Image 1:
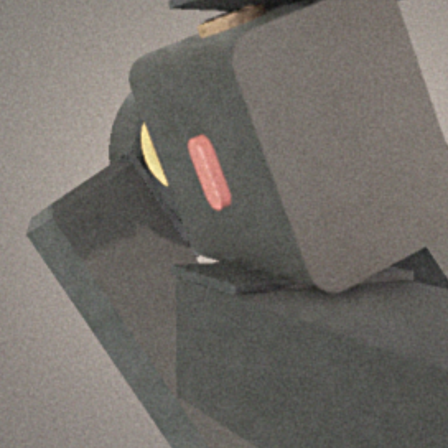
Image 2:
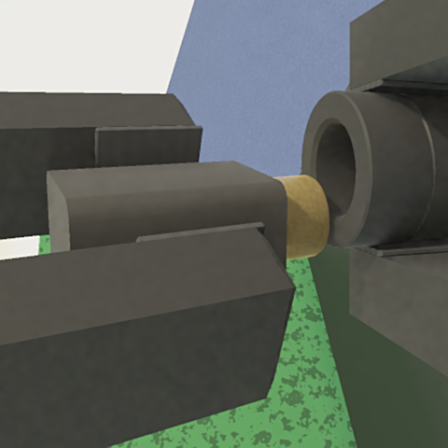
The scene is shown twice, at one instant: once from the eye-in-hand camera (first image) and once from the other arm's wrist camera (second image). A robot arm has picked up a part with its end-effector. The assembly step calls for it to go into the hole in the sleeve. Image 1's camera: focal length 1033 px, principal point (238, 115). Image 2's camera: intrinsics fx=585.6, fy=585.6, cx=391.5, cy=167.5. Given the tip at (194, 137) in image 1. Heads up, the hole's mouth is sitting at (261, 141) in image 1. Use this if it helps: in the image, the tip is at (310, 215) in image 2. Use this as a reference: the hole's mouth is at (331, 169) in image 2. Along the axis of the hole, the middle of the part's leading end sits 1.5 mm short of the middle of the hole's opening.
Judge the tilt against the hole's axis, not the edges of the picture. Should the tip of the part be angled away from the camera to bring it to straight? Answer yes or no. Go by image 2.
no
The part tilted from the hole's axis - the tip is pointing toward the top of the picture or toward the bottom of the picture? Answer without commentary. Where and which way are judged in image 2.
Up
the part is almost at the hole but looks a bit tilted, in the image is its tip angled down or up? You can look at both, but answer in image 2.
its tip is angled up.
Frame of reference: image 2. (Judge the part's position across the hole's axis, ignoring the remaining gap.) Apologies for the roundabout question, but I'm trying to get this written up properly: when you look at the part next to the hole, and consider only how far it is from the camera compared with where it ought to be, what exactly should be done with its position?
Move it closer to the camera
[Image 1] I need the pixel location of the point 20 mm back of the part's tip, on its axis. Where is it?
(263, 136)
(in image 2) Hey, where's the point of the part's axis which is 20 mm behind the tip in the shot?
(197, 228)
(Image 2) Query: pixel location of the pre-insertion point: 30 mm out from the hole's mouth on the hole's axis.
(142, 174)
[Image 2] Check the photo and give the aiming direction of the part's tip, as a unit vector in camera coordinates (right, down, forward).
[0.81, -0.06, 0.58]
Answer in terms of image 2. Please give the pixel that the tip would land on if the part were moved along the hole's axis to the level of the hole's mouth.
(318, 214)
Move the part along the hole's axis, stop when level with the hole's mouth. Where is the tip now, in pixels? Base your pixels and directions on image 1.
(190, 137)
